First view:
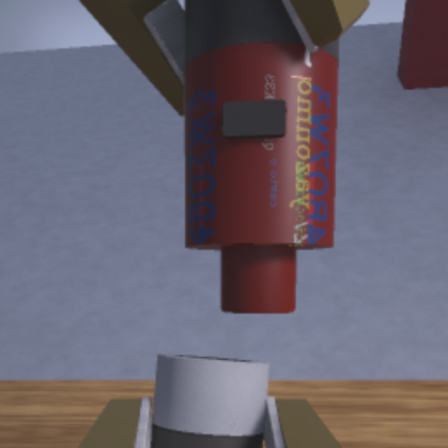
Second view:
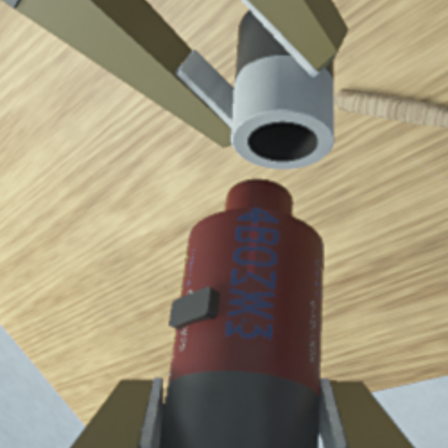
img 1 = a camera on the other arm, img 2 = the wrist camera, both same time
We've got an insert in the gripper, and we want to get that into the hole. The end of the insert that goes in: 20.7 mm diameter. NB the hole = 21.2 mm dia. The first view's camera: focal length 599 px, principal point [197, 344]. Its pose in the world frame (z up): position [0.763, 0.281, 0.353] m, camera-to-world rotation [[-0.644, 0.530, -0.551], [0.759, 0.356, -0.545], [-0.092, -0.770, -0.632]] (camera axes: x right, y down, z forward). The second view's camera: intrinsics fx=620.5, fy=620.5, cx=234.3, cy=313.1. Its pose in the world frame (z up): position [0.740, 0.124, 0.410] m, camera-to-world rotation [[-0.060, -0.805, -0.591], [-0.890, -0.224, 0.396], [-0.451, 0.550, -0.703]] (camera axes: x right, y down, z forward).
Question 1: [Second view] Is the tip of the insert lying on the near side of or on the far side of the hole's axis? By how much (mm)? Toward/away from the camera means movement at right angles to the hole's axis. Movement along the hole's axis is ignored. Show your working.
The second view: tip at [259, 198], hole at [282, 142]
The first view: tip at [257, 311], hole at [213, 358]
Let g be the gap along the axis, d the offset away from the second view's camera, and s the offset to the right in the second view
s ≈ -6.3 mm
In the second view it looks 16.6 mm out along the axis: 0.83 g + 0.55 d + 0.01 s = 16.6
In the first view it looks 11.1 mm across the axis (right is positive): 0.76 d - 0.65 s = 11.1
Solving: g = 14.0 mm, d = 9.2 mm
So: Far side, 9.2 mm
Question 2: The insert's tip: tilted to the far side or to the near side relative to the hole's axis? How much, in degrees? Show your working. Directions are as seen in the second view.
Tip at [259, 198]
50 mm back along its center line: [247, 349]
If it were straight, that would be at [253, 357]
The difference has a component of 5.8 px to the near side
At about 0.91 px/mm, that's 5.8 / 0.91 = 6.4 mm
Its rear end leans asin(6.4 / 50) = 7° that way, so its tip points to the far side
So: Far side, 7 degrees
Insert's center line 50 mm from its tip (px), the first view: [259, 125]
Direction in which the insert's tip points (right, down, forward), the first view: [0.00, 0.99, 0.11]
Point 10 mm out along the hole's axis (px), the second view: [281, 172]
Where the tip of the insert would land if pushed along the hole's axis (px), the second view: [261, 159]
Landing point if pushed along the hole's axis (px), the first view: [253, 361]
